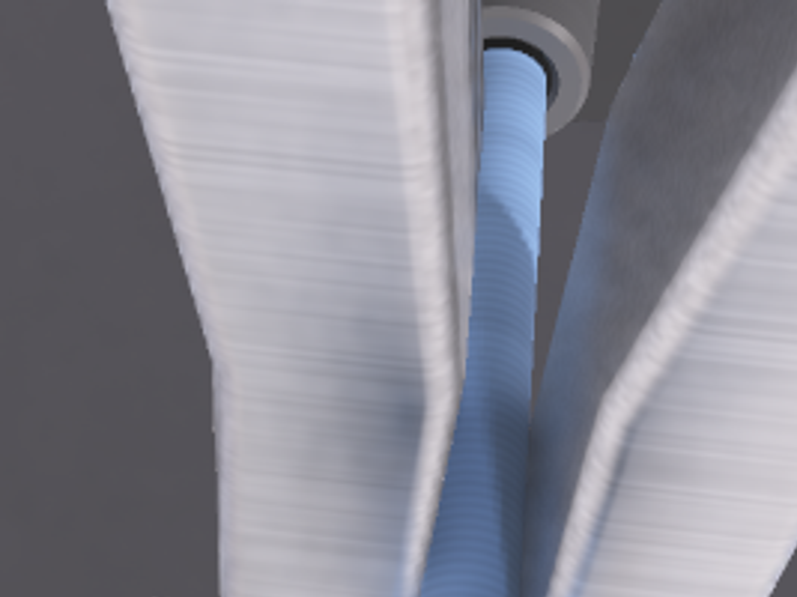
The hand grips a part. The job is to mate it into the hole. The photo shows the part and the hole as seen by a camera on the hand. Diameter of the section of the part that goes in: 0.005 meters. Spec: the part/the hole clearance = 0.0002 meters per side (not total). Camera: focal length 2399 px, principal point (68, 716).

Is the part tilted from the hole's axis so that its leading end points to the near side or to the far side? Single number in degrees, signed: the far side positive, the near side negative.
-1

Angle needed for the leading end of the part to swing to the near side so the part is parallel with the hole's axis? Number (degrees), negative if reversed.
-1

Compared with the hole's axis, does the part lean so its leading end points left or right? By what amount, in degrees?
left, 3°

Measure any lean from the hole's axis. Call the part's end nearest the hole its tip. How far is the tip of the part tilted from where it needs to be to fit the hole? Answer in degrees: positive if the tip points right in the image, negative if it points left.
-3°

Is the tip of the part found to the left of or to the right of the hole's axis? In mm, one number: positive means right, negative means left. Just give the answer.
0

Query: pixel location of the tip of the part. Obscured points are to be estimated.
(498, 86)

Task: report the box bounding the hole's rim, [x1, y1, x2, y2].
[448, 41, 552, 123]

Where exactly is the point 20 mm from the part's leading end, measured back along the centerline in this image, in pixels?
(479, 368)

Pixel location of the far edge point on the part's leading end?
(493, 121)

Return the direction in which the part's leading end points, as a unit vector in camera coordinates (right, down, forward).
[0.14, -0.83, 0.54]

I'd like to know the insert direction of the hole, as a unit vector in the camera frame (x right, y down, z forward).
[0.20, -0.81, 0.56]

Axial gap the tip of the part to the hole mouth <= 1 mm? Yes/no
yes

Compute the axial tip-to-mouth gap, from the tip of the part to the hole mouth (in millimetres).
0 mm

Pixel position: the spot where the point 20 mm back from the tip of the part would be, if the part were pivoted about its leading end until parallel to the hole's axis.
(457, 358)

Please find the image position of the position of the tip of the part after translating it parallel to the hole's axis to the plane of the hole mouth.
(499, 82)
